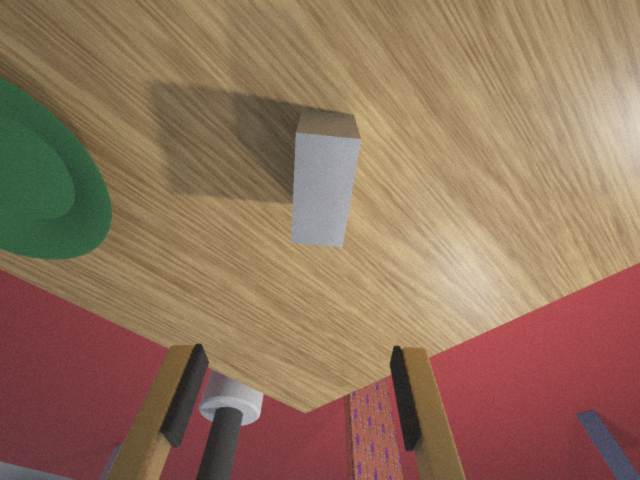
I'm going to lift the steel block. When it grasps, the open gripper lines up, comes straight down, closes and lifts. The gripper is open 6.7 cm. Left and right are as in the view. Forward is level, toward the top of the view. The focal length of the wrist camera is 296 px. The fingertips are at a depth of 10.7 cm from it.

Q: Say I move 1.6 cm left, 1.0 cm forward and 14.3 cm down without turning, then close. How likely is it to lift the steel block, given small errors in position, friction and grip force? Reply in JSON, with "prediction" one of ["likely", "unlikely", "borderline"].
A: {"prediction": "unlikely"}

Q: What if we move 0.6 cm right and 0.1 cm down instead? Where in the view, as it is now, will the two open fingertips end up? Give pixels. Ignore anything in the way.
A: (223, 349) and (407, 351)

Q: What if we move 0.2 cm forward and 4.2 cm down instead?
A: (234, 270) and (376, 271)
